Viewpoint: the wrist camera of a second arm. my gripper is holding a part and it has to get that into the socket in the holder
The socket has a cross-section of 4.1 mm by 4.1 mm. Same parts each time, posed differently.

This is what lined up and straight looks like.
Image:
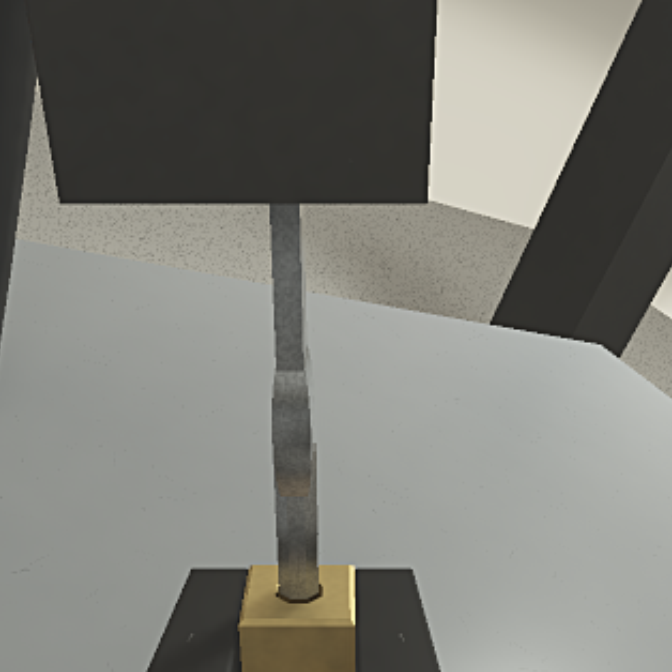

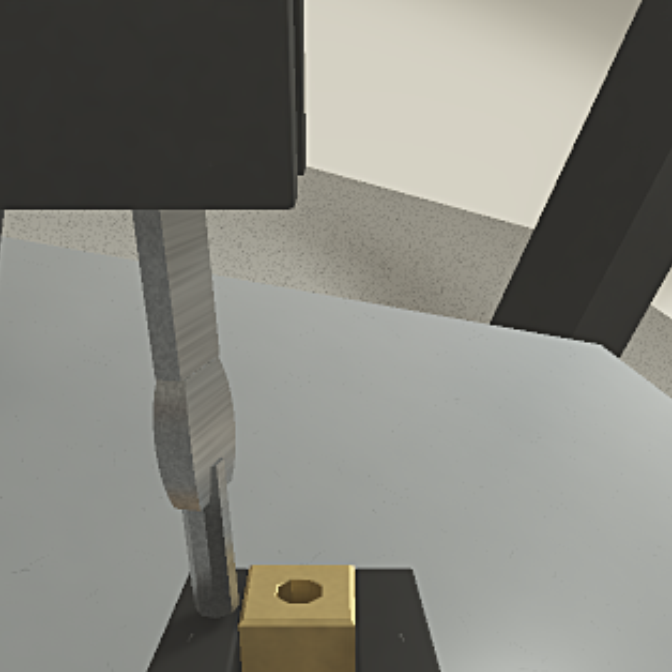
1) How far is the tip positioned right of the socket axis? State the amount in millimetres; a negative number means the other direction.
-7

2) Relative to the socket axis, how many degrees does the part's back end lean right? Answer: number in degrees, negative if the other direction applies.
-2

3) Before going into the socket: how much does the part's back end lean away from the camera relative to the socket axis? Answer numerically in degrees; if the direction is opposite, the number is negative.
1

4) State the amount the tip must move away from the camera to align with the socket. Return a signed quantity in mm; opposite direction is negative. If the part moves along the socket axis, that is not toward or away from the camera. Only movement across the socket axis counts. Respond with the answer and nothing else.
2
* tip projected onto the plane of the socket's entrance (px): (217, 609)

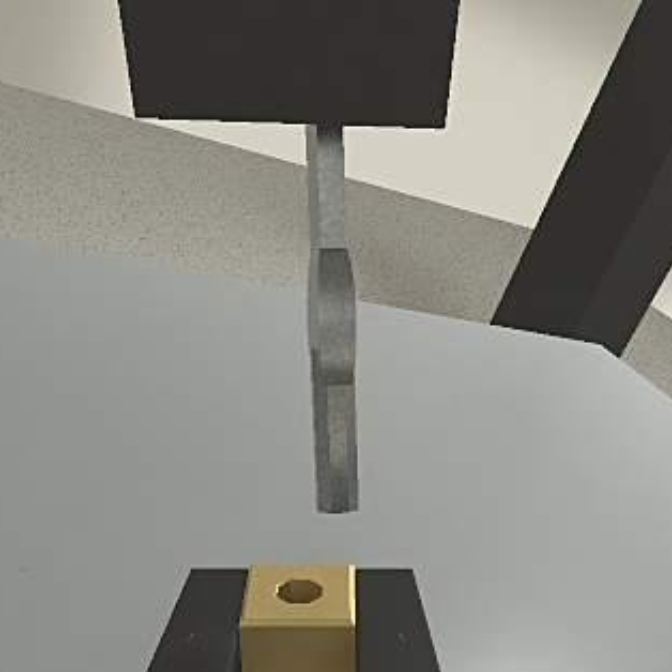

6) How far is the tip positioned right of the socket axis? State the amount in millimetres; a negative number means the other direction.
4

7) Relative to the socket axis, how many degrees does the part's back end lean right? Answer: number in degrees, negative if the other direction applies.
-1

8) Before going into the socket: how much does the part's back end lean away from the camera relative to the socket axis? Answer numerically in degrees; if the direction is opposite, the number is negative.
17

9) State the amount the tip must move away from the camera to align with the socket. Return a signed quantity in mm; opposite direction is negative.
-1
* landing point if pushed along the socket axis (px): (337, 581)

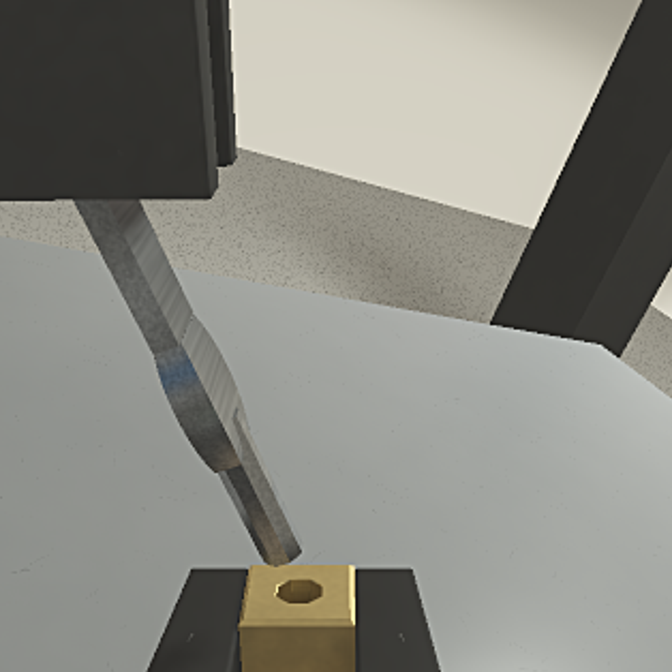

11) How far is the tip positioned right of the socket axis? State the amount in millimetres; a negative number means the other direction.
-1

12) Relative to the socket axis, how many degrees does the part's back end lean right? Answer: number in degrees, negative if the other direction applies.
-21

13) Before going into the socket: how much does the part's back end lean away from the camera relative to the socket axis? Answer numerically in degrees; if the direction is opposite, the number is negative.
-3

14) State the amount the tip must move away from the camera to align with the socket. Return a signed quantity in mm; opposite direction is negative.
0
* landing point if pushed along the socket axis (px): (285, 592)
